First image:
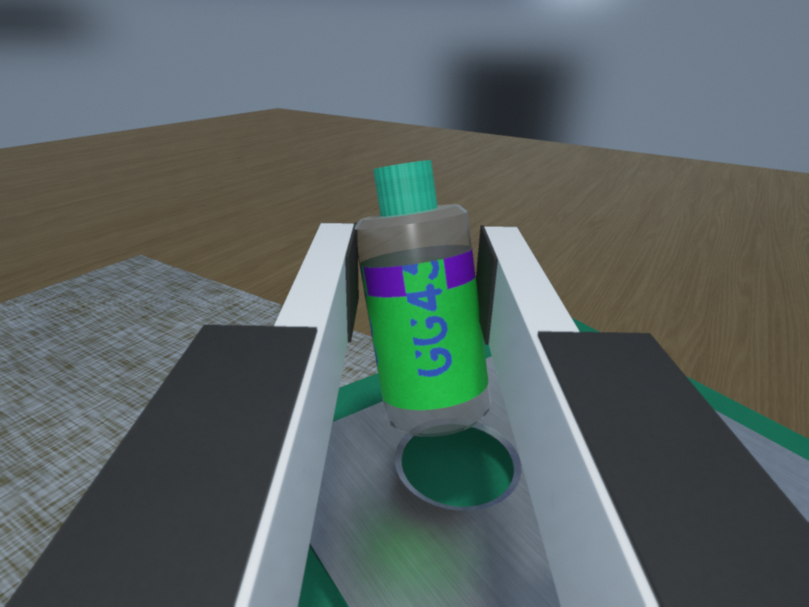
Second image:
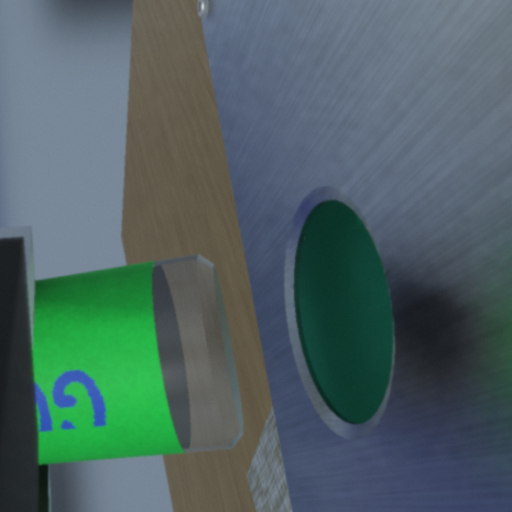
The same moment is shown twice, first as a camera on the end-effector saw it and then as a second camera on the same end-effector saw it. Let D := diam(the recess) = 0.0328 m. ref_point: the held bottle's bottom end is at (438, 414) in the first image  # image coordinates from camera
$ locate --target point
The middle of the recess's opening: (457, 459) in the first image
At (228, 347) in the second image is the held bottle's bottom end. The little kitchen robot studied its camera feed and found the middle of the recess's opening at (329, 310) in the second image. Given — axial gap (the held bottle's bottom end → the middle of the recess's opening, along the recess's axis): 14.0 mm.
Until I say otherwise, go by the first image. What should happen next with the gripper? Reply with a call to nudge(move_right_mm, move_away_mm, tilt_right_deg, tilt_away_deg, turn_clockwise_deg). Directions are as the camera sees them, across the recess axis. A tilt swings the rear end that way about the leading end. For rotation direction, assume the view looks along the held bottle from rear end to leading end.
nudge(6.4, -2.3, 12, -14, 0)

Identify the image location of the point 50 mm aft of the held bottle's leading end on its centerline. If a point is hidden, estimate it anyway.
(413, 240)

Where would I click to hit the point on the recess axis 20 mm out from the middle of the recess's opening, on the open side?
(462, 404)

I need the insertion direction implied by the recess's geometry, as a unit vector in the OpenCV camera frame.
[-0.02, 0.88, 0.47]

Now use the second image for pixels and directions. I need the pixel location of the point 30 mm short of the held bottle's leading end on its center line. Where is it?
(44, 369)

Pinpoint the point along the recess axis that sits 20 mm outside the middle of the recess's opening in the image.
(193, 319)

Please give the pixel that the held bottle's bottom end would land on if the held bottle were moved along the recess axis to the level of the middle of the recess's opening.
(319, 341)

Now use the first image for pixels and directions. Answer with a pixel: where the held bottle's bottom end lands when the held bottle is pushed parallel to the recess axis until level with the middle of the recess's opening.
(436, 451)

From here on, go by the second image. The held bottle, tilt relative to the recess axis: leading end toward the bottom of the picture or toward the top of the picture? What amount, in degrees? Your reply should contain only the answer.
up, 3.6°

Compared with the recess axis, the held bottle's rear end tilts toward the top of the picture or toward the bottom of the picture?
down
